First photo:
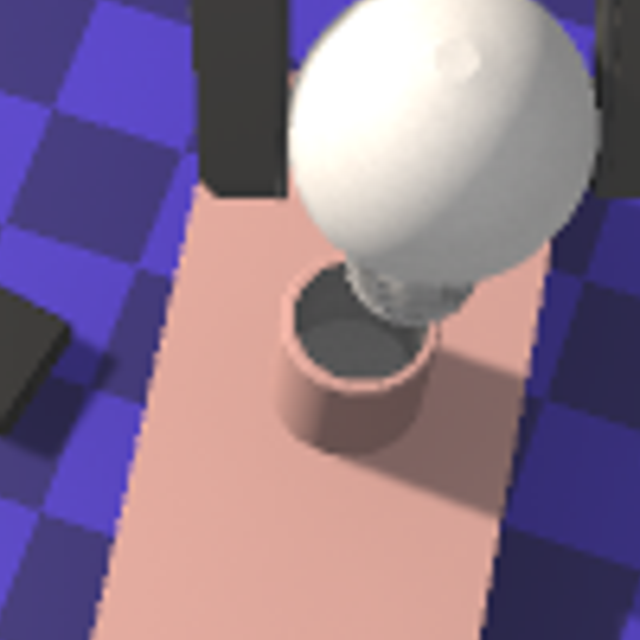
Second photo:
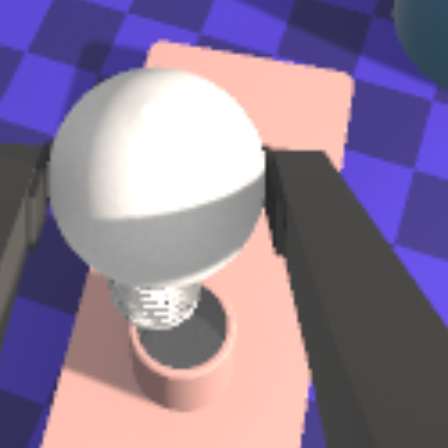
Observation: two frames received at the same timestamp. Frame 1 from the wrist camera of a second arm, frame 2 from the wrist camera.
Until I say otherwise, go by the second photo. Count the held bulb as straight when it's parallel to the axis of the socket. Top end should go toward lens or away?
toward
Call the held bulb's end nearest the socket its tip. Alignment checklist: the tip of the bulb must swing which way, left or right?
right
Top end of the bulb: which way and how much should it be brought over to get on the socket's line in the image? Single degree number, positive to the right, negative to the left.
-2°
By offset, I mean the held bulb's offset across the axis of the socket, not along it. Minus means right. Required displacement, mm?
-3.9 mm
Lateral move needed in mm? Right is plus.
3.9 mm
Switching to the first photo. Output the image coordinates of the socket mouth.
[361, 320]
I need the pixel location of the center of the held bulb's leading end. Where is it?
[412, 266]
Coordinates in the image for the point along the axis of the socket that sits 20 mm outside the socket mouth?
[381, 229]
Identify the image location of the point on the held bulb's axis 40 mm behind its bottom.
[450, 86]
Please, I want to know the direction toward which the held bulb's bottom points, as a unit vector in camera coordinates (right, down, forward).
[0.02, 0.28, 0.96]
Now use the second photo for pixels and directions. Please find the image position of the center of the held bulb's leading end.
[154, 289]
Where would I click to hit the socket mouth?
[181, 323]
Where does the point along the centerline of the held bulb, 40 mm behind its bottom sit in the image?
[157, 138]
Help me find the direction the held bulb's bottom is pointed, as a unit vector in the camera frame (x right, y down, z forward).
[0.00, 0.68, 0.74]
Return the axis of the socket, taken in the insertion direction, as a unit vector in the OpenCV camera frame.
[0.03, 0.61, 0.79]
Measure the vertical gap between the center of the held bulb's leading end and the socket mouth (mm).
12.9 mm
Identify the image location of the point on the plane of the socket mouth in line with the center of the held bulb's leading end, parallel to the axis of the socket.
[157, 322]
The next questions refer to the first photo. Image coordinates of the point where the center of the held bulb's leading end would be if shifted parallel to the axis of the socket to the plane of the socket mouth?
[398, 323]
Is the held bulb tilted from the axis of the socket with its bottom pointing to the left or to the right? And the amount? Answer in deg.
right, 1°
